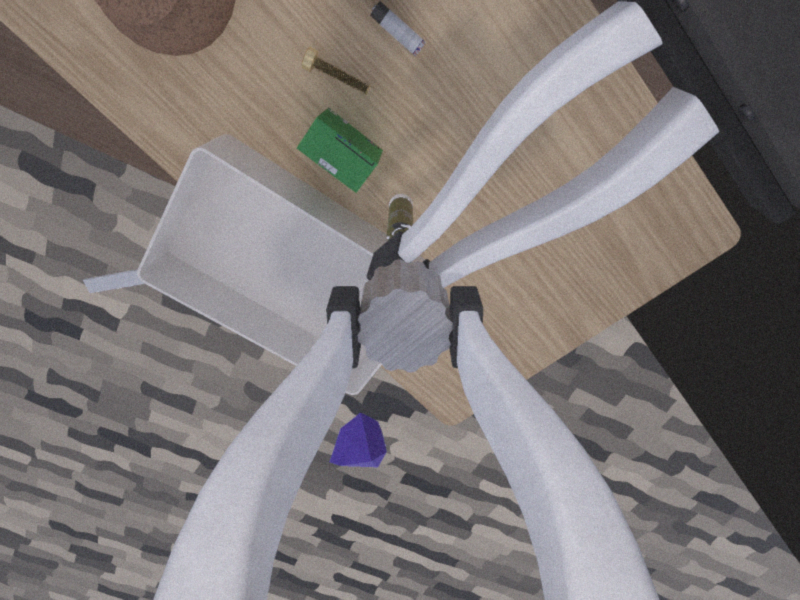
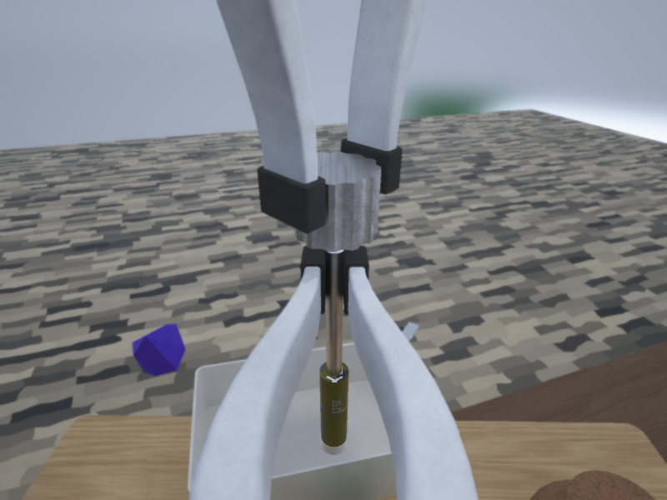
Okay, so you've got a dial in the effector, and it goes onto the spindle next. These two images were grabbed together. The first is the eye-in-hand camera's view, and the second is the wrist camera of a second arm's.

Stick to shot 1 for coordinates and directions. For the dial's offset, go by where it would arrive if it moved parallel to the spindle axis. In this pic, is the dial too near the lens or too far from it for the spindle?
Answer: Too near
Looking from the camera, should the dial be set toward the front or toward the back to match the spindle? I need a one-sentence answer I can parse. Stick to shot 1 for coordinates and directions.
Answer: It should be set toward the back.
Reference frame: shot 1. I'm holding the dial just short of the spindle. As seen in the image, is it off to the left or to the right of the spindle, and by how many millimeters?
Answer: To the right, 1.8 mm
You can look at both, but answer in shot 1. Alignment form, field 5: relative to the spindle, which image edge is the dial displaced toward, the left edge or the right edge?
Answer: Right edge
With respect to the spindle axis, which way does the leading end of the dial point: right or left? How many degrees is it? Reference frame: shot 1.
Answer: 0 degrees
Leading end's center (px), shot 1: x=404, y=299
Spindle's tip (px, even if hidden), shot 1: x=399, y=292
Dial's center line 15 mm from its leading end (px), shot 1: x=404, y=320
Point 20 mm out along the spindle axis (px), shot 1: x=398, y=319
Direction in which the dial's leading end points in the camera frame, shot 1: [0.01, -0.44, 0.90]
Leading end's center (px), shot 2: x=334, y=229
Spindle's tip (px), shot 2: x=334, y=248
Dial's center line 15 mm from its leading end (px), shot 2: x=335, y=188
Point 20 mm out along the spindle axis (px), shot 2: x=335, y=195
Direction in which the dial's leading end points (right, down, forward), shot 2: [0.00, 0.85, 0.52]
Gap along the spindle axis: 8.7 mm
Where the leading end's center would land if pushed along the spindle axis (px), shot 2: x=334, y=252
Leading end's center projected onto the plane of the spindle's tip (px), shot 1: x=404, y=287
